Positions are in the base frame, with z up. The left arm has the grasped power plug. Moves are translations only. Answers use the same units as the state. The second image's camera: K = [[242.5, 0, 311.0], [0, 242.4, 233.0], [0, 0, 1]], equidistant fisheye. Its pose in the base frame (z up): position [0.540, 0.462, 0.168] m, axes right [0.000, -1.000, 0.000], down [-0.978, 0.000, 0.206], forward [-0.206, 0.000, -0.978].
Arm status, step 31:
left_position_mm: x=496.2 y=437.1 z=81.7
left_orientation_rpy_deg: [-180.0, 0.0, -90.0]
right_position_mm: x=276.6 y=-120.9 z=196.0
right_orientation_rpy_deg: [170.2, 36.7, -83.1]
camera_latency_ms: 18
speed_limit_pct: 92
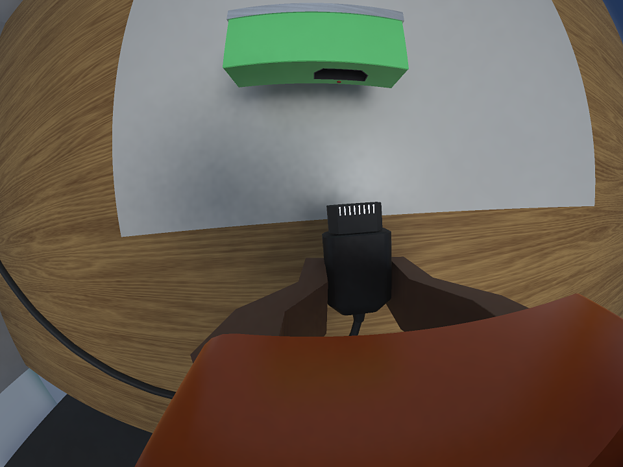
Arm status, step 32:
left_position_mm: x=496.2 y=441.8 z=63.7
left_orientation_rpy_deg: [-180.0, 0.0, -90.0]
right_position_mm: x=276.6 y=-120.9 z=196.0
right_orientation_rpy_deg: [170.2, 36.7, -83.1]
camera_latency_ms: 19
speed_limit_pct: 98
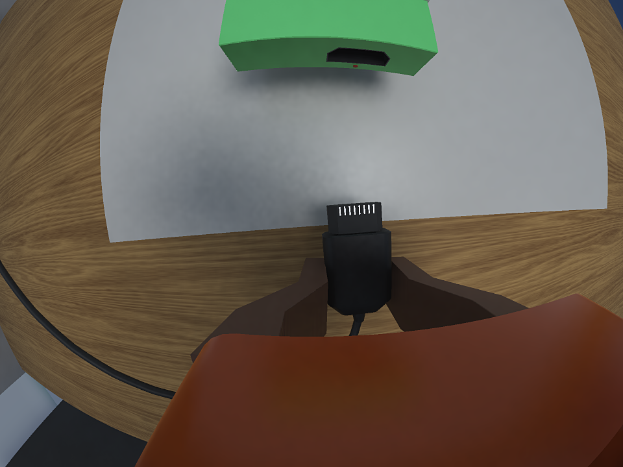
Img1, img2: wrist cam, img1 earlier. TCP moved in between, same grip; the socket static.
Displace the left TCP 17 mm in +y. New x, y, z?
x=496.2 y=458.8 z=63.7

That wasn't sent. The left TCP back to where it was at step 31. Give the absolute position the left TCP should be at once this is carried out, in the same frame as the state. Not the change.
x=496.2 y=437.1 z=81.7

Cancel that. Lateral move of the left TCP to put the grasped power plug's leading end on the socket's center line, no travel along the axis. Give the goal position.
x=496.2 y=441.9 z=78.7
